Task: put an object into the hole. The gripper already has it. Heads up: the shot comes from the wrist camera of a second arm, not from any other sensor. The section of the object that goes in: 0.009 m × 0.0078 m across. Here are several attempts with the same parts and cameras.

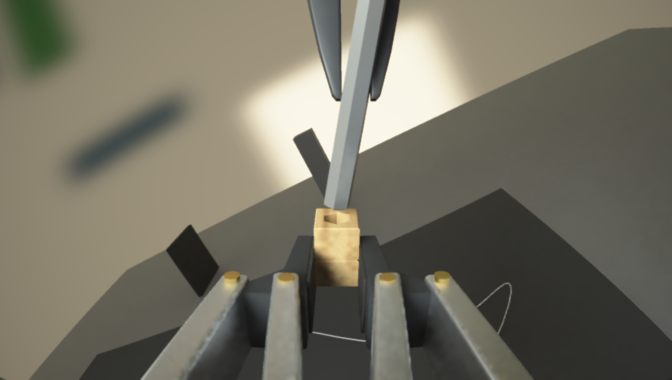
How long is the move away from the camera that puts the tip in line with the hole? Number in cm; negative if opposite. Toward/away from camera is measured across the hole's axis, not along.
0.0

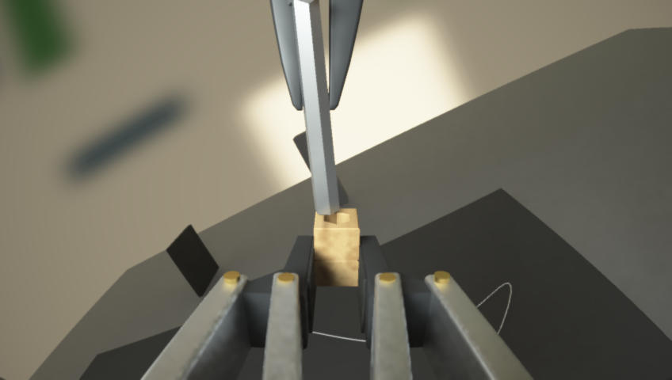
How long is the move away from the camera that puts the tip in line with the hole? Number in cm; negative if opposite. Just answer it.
-0.4

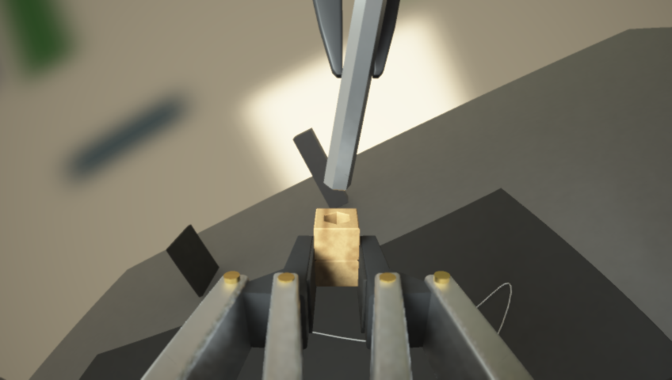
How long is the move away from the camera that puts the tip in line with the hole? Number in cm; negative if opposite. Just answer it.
+0.1

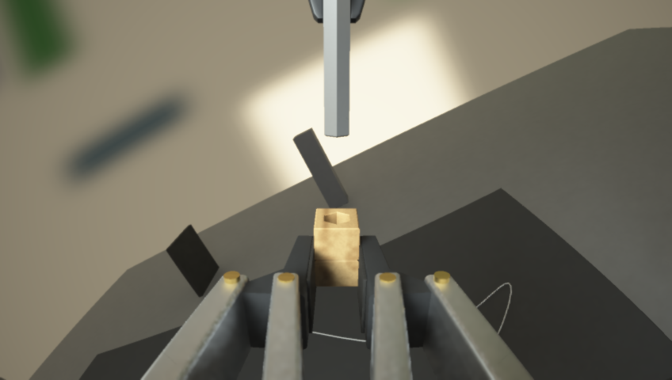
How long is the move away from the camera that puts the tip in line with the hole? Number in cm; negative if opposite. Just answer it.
0.0

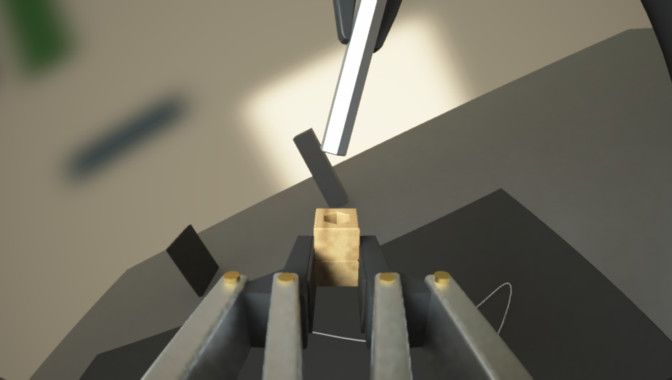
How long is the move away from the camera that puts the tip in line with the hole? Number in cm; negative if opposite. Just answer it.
0.0

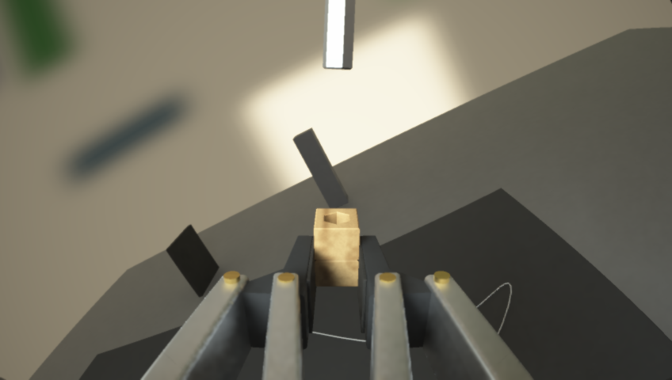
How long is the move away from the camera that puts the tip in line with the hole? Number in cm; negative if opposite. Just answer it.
+0.4

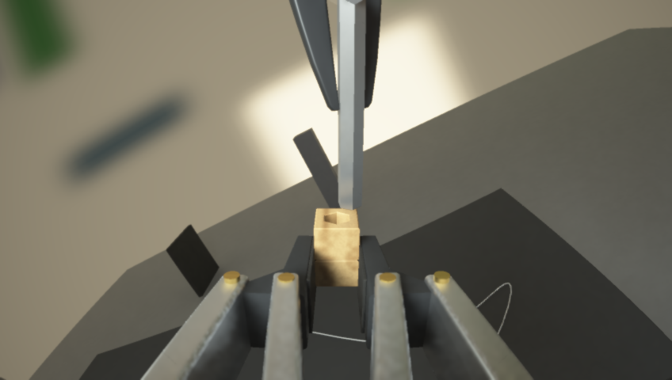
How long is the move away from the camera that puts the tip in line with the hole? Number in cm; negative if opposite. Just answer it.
-1.0

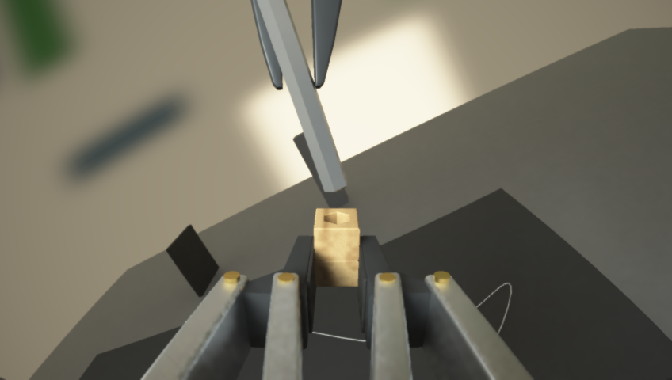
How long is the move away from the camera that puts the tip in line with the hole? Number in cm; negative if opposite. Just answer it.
-0.4
